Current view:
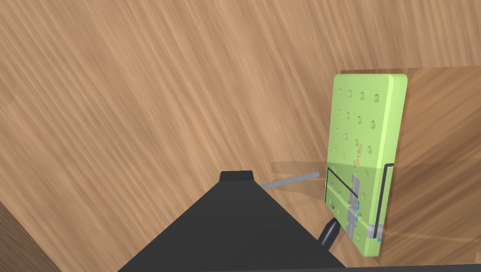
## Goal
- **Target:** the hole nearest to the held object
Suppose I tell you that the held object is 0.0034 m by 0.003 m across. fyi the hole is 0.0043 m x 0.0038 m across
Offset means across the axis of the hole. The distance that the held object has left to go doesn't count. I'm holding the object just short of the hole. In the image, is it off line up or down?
up
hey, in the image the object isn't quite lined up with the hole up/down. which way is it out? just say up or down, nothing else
up
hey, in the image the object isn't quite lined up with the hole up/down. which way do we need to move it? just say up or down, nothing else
down
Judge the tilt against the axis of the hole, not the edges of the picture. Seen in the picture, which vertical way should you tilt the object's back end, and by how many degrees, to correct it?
Up, 11°
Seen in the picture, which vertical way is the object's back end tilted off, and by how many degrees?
Down, 11°
